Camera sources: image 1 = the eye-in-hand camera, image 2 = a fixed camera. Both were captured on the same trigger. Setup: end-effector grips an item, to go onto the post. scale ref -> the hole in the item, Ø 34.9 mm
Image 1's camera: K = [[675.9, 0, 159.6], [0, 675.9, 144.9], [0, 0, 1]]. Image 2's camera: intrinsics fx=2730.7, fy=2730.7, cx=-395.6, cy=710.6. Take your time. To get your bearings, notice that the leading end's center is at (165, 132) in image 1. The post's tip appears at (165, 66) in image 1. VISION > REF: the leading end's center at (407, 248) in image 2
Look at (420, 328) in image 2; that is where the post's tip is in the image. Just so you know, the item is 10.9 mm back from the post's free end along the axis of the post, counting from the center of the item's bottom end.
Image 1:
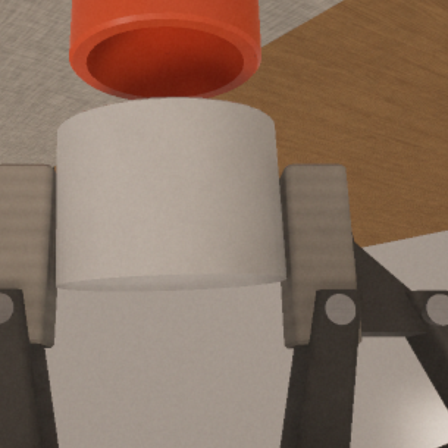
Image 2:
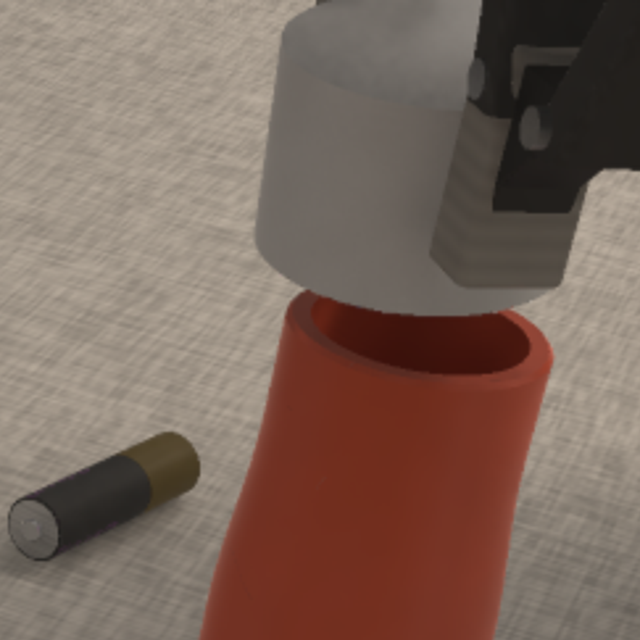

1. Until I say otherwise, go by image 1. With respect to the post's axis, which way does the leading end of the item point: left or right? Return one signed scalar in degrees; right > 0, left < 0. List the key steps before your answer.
Leading end at (165, 132)
20 mm back along its center line: (169, 246)
If it were straight, that would be at (165, 245)
The difference has a component of 4.2 px right
At about 5.99 px/mm, that's 4.2 / 5.99 = 0.7 mm
Its tail end leans asin(0.7 / 20) = 2° that way, so its leading end points left
=> -2
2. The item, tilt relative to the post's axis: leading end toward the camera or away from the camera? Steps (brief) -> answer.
If it were straight, the item would be seen about 69° from end-on
It's seen about 73° from end-on
Its tail end leans 73 - 69 = 4° away from the camera, so its leading end points toward the camera
=> toward
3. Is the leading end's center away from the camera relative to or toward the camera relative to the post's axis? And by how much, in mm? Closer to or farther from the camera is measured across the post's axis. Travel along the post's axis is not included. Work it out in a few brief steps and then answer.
Image 1: leading end at (165, 132), post at (165, 66)
Image 2: leading end at (407, 248), post at (420, 328)
Let g be the gap along the axis, d the offset away from image 1's camera, and s the offset to the right in image 1
s ≈ 0.1 mm
In image 1 it looks 11.6 mm out along the axis: 0.89 g + 0.45 d = 11.6
In image 2 it looks -3.7 mm across the axis (right is positive): -0.9 d + 0.43 s = -3.7
Solving: g = 10.9 mm, d = 4.2 mm
=> 4.2 mm away
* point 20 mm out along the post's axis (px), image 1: (164, 175)
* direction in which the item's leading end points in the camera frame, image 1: [-0.03, -0.96, 0.27]
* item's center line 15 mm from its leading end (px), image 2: (427, 136)
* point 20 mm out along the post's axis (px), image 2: (456, 180)
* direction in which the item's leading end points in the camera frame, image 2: [0.01, 0.82, 0.57]
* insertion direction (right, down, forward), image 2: [-0.06, 0.84, 0.54]
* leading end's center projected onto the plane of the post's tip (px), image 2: (388, 328)
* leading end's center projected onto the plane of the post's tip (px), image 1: (165, 76)
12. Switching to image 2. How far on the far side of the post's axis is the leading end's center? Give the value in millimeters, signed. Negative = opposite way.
-1.9
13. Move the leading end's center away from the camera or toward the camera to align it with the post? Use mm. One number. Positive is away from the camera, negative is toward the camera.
1.9
